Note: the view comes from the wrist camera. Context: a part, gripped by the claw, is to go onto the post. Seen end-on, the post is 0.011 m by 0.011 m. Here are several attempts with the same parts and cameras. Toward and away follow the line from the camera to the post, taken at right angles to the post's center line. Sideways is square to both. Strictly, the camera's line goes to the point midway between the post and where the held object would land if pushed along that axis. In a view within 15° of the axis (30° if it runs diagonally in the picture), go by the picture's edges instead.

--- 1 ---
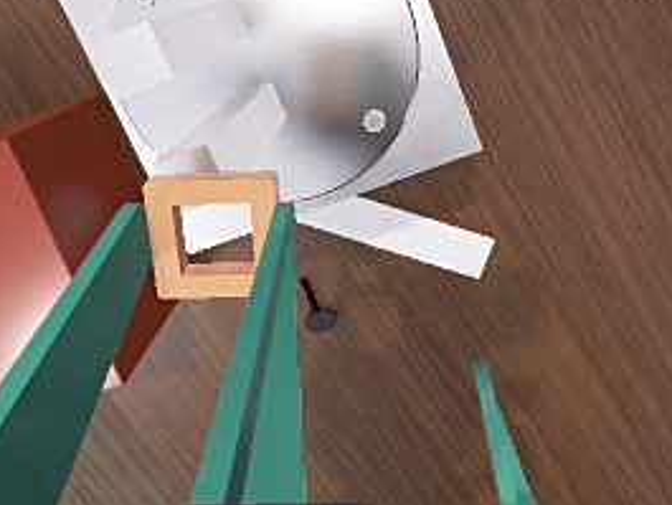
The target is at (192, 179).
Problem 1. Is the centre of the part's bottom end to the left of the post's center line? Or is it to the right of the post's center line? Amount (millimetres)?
Right, 7.2 mm
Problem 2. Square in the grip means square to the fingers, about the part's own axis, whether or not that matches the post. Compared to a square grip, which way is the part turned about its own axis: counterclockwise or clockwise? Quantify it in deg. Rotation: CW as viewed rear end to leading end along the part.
Counterclockwise, 2°
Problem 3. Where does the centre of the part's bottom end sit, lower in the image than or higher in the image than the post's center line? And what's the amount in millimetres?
Lower, 6.5 mm
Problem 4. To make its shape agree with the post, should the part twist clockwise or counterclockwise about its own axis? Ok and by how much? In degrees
Counterclockwise, 20°
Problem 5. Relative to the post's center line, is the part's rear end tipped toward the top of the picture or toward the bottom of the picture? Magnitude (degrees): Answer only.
0°
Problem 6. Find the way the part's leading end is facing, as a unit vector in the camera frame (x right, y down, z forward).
[-0.01, -0.25, 0.97]

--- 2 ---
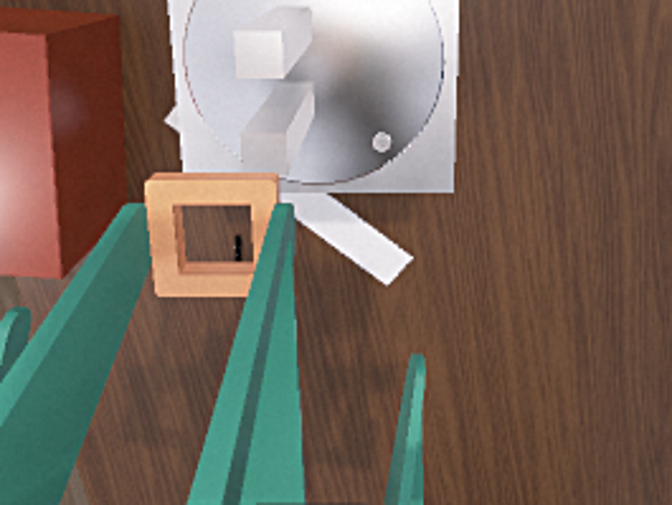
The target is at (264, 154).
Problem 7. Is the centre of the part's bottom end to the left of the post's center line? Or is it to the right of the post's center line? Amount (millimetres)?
0.0 mm
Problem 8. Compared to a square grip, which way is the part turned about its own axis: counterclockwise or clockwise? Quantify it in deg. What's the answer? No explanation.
0°
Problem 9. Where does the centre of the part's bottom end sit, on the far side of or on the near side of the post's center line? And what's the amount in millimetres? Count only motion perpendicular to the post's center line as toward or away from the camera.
0.0 mm
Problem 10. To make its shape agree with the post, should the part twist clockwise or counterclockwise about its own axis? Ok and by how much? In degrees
0°
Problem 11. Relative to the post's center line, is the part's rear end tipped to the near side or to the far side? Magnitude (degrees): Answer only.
0°
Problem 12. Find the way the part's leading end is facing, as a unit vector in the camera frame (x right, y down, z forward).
[-0.01, -0.25, 0.97]

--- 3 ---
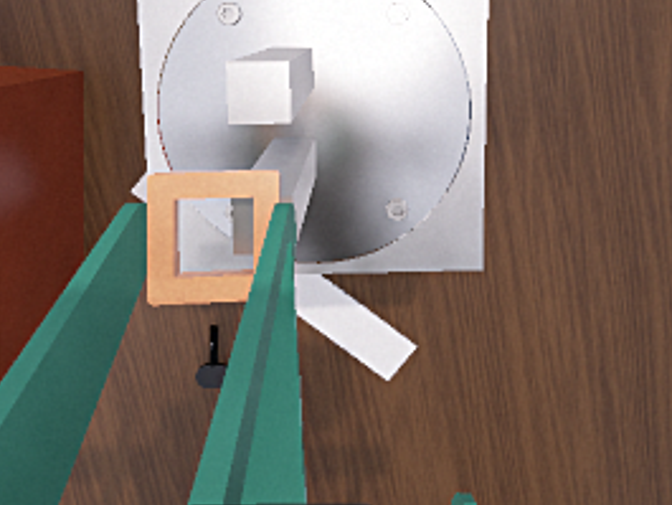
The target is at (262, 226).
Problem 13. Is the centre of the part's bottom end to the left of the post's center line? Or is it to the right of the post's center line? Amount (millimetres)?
Left, 6.3 mm
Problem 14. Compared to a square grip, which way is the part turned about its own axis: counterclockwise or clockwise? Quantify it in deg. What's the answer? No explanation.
Counterclockwise, 1°
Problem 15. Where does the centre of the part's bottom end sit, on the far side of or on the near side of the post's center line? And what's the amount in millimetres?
Far side, 4.0 mm
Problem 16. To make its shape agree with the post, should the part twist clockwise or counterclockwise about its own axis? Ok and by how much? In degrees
0°
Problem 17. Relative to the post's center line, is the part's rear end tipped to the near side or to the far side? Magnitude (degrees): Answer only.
Near side, 10°
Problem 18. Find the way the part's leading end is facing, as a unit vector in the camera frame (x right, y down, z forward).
[-0.12, 0.03, 0.99]

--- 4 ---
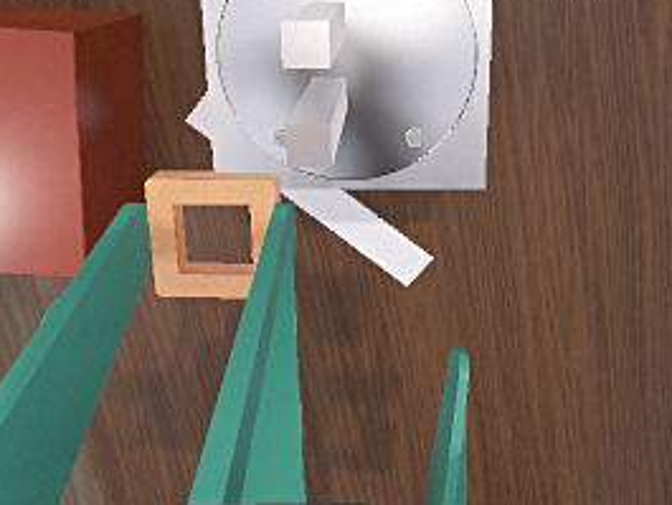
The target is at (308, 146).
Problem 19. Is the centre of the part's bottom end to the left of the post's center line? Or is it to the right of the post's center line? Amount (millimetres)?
Left, 8.3 mm
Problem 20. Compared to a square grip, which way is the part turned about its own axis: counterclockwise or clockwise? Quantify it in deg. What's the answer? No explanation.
0°
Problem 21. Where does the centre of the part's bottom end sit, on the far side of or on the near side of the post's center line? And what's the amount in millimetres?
Far side, 7.4 mm
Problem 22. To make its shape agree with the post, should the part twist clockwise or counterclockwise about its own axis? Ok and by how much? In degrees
0°
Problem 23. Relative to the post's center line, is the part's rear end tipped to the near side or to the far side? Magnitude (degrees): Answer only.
Far side, 1°
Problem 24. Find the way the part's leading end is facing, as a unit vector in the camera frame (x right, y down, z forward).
[0.03, -0.24, 0.97]

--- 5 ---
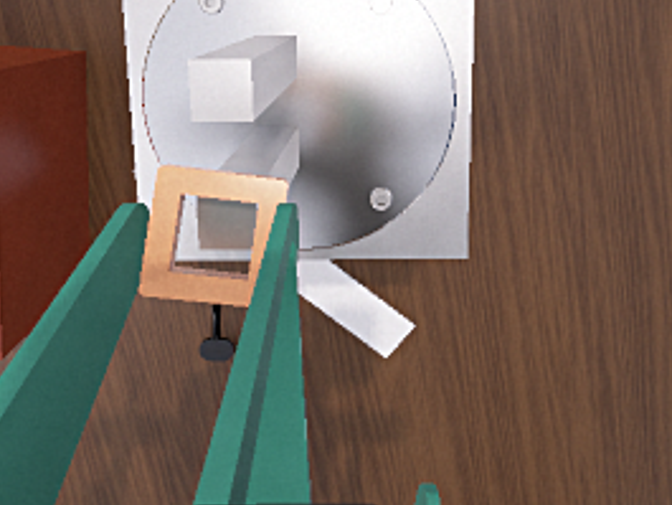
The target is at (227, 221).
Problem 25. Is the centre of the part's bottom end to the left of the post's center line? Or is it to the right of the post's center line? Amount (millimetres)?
Left, 0.6 mm
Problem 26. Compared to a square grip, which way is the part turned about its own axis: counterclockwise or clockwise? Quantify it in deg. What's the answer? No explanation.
Clockwise, 8°
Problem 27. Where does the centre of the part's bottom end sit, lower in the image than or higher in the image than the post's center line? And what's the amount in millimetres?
Lower, 0.5 mm
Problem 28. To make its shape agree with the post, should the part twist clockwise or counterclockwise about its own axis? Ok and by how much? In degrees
Counterclockwise, 9°
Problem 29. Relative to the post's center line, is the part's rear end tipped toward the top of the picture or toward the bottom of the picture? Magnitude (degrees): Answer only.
Up, 12°
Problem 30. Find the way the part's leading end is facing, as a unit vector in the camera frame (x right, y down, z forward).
[-0.12, 0.03, 0.99]

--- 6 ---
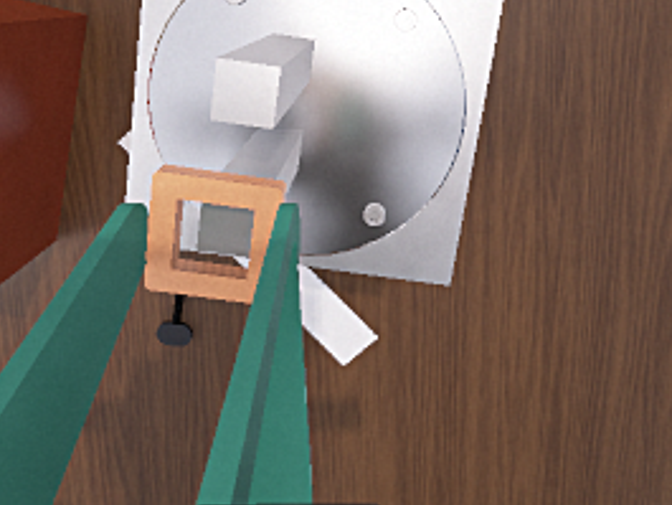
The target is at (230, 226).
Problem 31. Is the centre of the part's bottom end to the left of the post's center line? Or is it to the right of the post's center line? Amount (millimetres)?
Left, 1.9 mm
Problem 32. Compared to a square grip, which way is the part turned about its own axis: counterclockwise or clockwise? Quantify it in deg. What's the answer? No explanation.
Clockwise, 9°
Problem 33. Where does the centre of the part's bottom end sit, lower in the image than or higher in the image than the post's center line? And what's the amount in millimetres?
Lower, 0.5 mm
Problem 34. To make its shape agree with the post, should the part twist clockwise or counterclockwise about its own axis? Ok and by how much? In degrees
0°
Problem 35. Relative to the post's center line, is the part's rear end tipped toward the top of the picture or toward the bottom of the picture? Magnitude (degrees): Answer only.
Down, 2°
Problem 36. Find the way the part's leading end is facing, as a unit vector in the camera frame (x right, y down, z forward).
[-0.02, -0.22, 0.98]

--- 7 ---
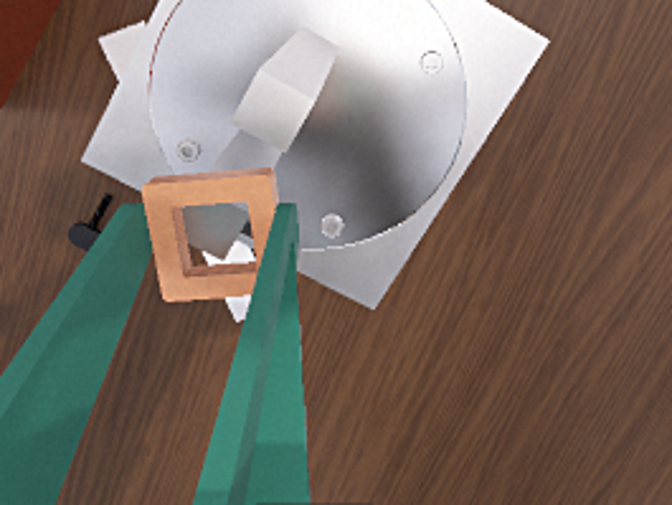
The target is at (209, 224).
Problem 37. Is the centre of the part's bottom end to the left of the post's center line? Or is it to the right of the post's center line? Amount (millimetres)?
Right, 2.4 mm
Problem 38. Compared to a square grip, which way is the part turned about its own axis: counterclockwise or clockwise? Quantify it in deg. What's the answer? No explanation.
Counterclockwise, 6°
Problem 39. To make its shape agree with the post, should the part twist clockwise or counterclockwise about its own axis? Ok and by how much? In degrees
Clockwise, 36°
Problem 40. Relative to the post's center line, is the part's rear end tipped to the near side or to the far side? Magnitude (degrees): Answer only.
0°
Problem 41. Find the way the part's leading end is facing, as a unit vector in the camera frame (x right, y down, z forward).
[0.02, -0.23, 0.97]
